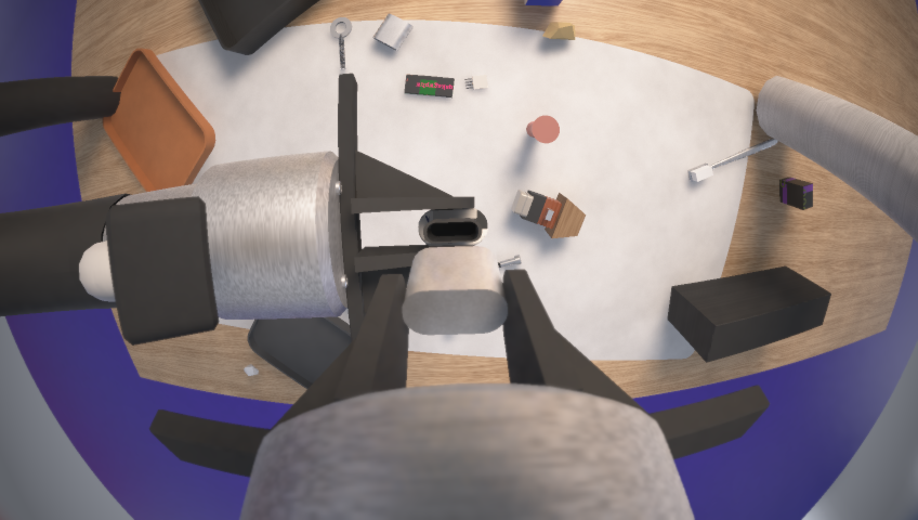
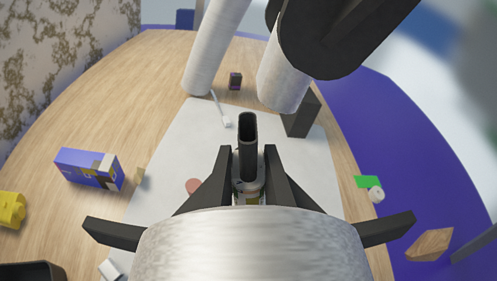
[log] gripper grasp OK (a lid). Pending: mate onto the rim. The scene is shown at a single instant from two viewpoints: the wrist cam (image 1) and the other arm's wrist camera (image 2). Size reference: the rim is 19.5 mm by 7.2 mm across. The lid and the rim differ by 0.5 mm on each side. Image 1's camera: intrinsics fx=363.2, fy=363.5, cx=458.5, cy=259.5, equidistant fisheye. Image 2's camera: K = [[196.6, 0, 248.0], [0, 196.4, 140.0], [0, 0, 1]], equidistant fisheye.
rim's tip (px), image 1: [452, 231]
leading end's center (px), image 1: [454, 266]
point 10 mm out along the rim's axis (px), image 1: [452, 234]
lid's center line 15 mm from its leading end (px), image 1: [454, 292]
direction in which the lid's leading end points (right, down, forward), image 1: [-0.01, -0.44, 0.90]
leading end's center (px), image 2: [274, 91]
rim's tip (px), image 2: [247, 126]
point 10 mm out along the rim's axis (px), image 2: [247, 103]
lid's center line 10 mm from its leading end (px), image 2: [286, 65]
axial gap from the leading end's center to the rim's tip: 14.1 mm
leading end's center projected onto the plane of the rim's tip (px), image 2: [272, 125]
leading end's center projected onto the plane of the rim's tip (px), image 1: [454, 259]
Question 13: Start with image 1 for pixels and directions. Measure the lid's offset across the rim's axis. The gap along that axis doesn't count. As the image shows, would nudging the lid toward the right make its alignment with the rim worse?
Yes
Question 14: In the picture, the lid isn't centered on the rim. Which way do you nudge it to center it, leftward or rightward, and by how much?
Leftward, 0.7 mm
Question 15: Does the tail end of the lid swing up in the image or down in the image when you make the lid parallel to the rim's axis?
up
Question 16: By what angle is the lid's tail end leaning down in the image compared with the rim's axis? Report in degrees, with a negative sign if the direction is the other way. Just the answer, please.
17
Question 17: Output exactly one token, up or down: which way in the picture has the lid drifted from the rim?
down
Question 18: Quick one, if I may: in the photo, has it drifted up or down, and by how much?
Down, 9.1 mm
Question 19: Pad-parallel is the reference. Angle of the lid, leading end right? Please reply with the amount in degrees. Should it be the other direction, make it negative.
1
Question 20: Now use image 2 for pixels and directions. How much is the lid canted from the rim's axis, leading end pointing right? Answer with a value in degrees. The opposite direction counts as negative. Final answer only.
-17
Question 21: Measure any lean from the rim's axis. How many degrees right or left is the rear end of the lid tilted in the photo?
17° right.
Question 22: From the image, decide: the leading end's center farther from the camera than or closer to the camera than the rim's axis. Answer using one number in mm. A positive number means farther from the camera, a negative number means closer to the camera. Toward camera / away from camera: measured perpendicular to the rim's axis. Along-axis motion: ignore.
1.1
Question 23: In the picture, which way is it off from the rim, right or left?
right
